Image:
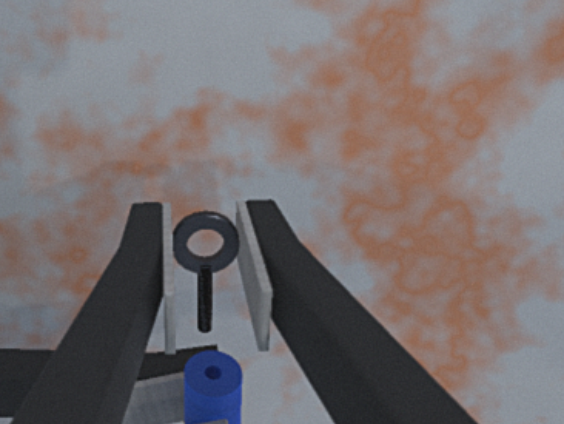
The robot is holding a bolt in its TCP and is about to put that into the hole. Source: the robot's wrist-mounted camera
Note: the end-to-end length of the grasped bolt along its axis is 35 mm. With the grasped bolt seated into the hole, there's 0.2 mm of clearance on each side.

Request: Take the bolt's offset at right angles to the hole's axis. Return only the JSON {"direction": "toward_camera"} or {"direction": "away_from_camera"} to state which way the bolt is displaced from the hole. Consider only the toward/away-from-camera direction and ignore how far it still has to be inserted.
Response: {"direction": "away_from_camera"}
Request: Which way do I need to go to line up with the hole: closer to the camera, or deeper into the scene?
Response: Closer to the camera.
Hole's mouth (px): [213, 372]
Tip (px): [204, 328]
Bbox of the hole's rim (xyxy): [204, 365, 222, 379]
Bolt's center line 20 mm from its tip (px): [205, 264]
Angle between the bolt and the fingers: 90 degrees
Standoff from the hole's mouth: 5 mm
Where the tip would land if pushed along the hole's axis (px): [204, 343]
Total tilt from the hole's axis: 0 degrees
